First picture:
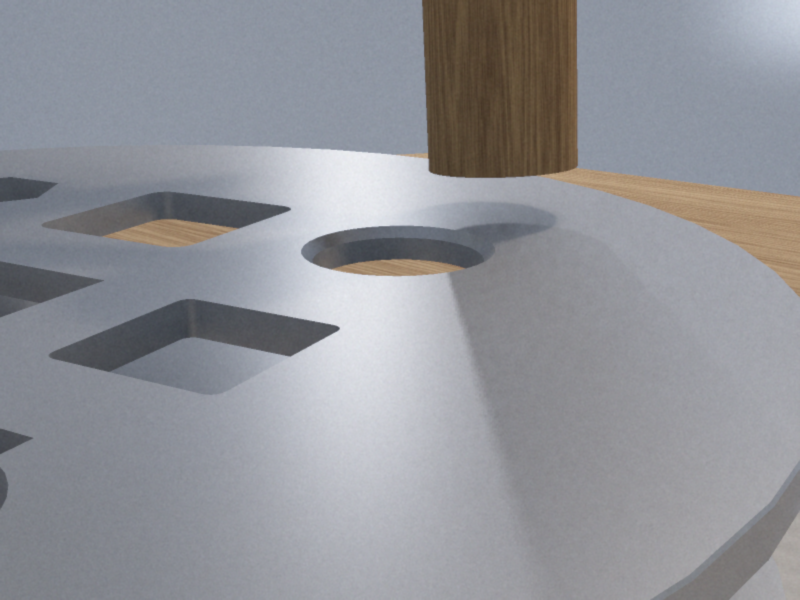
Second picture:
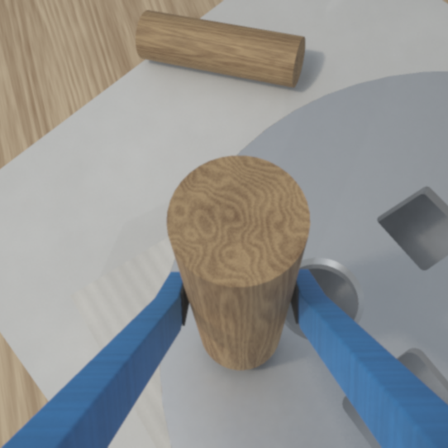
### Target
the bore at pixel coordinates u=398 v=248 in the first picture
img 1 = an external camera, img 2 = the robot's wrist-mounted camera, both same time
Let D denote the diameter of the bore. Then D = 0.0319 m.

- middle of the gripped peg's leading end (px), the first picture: (502, 167)
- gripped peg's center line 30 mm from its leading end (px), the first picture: (499, 18)
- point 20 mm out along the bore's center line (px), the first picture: (397, 141)
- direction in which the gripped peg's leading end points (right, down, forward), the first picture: [0.04, 0.97, 0.24]
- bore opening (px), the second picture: (319, 298)
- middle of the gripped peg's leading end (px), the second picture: (240, 328)
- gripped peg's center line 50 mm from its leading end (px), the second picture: (239, 290)
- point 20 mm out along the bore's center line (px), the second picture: (325, 279)
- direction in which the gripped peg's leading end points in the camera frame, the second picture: [0.03, 0.40, 0.92]
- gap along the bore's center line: 9.6 mm
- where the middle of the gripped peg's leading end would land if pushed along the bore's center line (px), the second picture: (240, 336)
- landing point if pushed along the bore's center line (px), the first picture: (501, 213)
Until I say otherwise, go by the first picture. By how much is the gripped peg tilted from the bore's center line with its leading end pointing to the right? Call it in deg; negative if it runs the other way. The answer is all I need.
2
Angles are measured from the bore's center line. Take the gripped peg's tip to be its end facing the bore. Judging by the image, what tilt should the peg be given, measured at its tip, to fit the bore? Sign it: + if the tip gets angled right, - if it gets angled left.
-2°
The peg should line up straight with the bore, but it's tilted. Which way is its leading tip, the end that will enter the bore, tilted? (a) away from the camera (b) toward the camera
b
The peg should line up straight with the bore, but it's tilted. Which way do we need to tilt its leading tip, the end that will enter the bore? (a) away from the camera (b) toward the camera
a
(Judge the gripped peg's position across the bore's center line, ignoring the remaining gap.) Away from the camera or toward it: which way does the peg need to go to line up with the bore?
toward
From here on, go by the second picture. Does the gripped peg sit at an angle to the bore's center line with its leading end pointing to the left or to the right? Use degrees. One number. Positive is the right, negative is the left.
-1
